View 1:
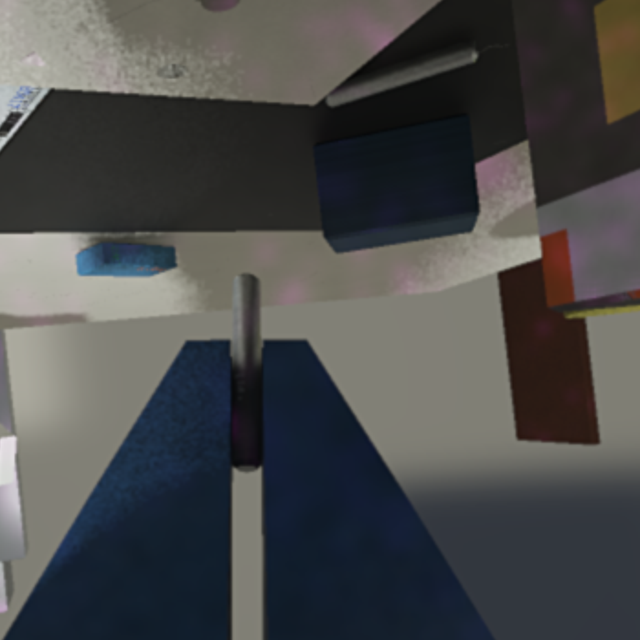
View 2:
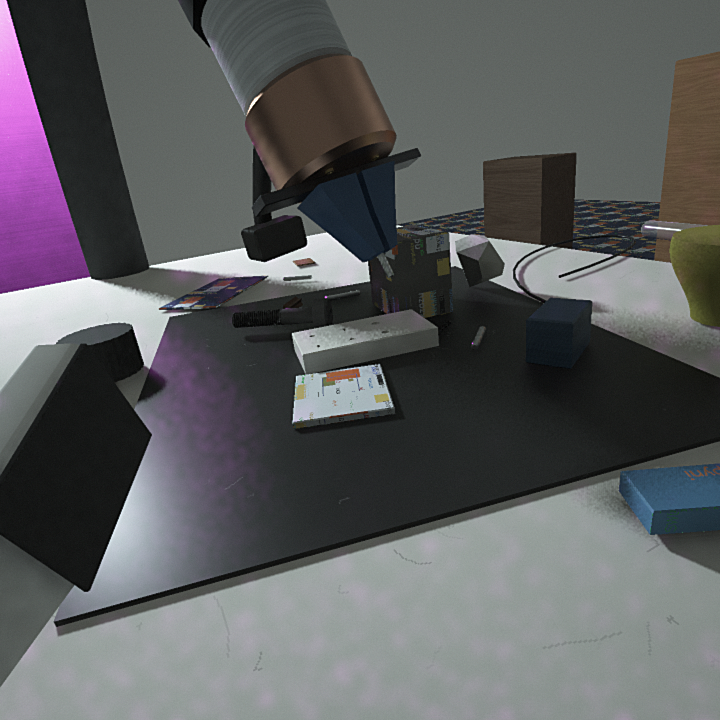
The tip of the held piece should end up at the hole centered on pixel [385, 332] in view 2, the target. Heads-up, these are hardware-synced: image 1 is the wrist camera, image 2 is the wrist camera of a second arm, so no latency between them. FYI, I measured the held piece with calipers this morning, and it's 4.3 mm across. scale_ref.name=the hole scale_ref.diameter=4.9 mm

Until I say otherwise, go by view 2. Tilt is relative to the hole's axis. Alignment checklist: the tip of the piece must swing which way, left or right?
left
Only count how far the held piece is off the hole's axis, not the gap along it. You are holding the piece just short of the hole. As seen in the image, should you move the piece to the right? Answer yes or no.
No
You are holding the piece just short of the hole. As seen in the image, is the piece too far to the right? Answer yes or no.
Yes
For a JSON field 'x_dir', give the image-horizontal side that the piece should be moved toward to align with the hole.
left
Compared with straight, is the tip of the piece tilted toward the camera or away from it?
The tip is tilted 15° toward the camera.
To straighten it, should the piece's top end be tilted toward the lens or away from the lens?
Toward the lens, 15 degrees.
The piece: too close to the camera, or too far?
Too far
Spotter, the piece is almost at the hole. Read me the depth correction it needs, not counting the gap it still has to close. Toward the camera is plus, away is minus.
+3.9 mm
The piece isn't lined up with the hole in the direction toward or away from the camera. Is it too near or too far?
Too far
